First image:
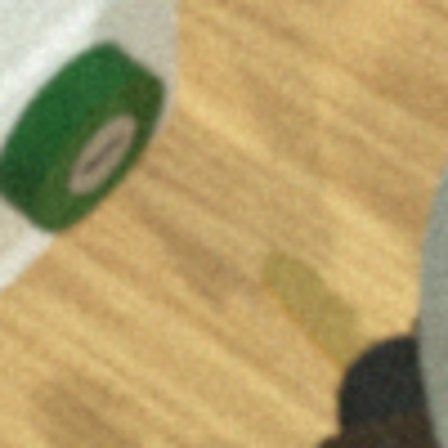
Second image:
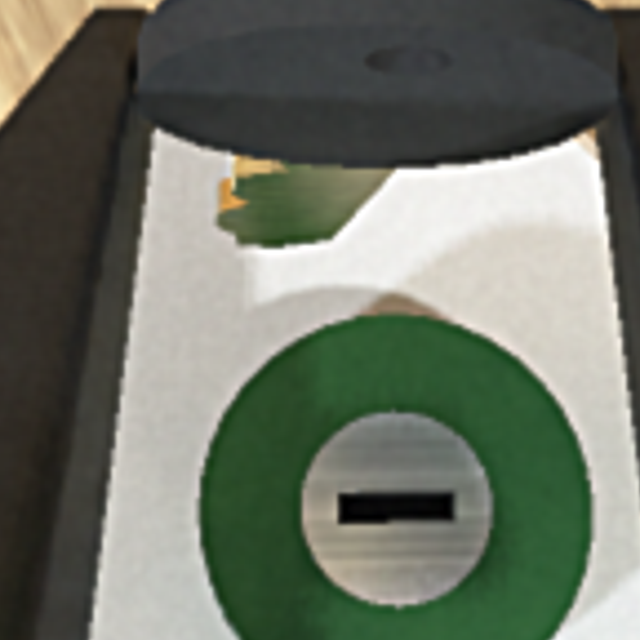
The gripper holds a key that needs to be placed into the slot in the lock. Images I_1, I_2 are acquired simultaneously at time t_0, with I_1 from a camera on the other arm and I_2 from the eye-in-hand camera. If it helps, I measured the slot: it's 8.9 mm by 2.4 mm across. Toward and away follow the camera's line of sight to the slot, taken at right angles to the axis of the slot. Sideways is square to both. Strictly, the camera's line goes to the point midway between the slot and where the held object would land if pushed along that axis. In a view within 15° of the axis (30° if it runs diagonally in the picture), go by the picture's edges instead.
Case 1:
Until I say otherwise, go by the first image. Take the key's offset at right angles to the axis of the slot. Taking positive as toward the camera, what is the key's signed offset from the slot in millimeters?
-17.2 mm
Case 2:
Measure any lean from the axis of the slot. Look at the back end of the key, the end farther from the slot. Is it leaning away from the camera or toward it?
Toward it
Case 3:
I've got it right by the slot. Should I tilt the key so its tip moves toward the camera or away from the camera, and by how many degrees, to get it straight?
Tip toward the camera, 7°
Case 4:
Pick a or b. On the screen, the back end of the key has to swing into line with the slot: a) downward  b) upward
b
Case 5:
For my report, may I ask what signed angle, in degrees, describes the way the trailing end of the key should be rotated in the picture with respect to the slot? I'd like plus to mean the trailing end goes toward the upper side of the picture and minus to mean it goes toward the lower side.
+8°
